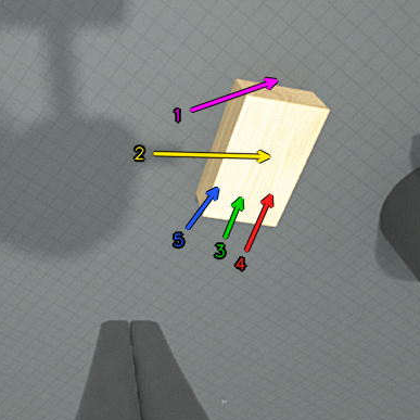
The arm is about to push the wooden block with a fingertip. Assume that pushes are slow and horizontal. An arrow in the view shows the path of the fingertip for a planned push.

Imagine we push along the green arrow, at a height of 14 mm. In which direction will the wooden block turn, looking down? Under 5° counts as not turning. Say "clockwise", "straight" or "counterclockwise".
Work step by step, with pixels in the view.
The push goes from [225, 236] to [240, 199].
In the view, it goes mostly up.
The center of mass is at [256, 155].
The push's line passes through the center of mass.
Pushing up, through the center of mass, slides it with almost no turn.
Answer: straight
